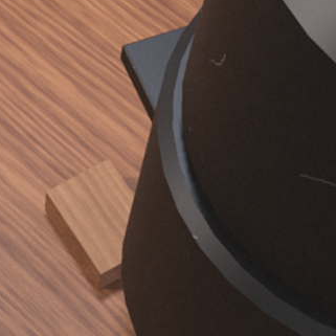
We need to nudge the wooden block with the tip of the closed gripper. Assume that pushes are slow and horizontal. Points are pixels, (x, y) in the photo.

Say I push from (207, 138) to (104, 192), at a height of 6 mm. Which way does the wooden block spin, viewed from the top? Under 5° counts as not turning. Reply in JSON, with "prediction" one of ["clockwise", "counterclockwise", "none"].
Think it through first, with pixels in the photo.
In the photo, it goes mostly left.
The center of mass is at (103, 223).
The push's line passes above the center of mass.
Pushing left, above the center of mass, turns it counterclockwise.
Answer: {"prediction": "counterclockwise"}
